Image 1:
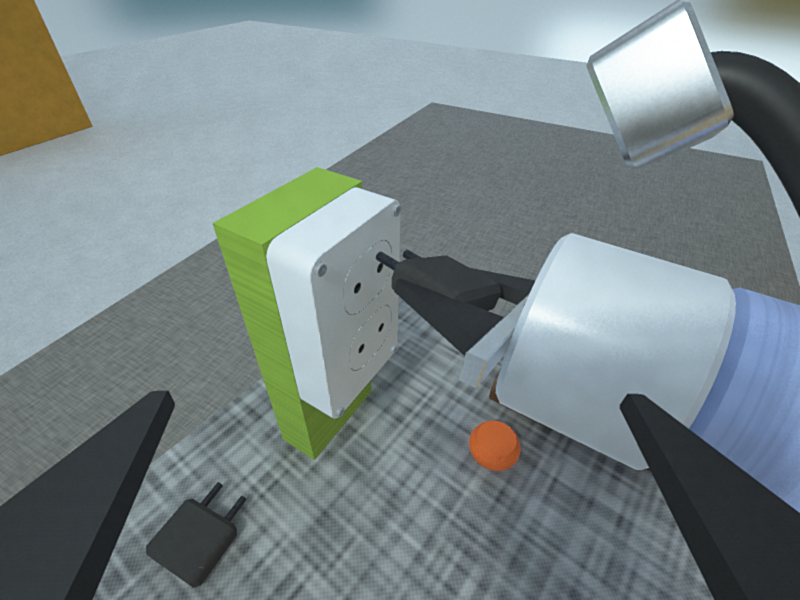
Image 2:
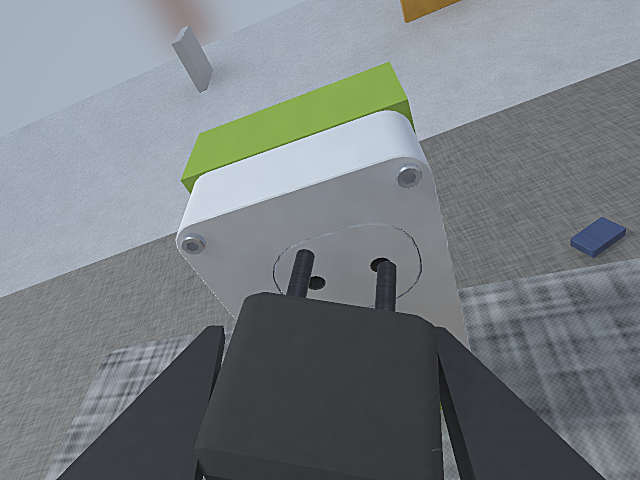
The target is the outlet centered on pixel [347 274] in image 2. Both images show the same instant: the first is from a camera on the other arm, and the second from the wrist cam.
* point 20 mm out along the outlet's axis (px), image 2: (354, 334)
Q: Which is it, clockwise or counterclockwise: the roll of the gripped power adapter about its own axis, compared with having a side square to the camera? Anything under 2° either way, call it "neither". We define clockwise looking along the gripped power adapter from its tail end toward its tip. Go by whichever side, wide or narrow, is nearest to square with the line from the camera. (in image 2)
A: neither
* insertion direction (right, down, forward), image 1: [-0.85, -0.37, 0.39]
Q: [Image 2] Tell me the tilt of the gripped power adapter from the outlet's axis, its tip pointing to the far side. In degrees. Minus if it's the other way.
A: -3
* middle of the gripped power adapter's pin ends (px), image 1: (392, 254)
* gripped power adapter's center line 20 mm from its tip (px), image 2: (335, 335)
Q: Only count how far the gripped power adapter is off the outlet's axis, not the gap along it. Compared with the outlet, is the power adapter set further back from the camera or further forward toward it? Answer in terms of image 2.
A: Further forward
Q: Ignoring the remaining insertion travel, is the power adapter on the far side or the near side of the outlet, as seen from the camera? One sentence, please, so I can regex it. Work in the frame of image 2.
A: It is on the near side.
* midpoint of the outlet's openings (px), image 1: (369, 277)
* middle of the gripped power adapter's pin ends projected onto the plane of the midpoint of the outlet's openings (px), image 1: (372, 246)
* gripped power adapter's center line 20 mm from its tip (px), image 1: (425, 273)
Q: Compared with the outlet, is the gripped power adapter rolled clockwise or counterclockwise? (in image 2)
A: clockwise
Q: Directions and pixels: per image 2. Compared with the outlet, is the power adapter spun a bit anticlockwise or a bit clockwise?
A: clockwise
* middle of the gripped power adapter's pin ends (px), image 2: (346, 259)
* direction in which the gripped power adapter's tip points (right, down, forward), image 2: [0.15, -0.71, 0.69]
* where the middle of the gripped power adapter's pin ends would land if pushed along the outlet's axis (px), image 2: (342, 230)
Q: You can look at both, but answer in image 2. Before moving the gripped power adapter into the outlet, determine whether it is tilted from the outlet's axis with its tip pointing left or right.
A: right
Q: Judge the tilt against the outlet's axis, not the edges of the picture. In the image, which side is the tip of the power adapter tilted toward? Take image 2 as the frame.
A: Right
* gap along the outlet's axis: 10.8 mm
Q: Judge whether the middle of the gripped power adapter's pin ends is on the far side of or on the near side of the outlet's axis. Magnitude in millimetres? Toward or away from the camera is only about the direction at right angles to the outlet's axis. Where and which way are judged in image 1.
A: 7.9 mm to the near side
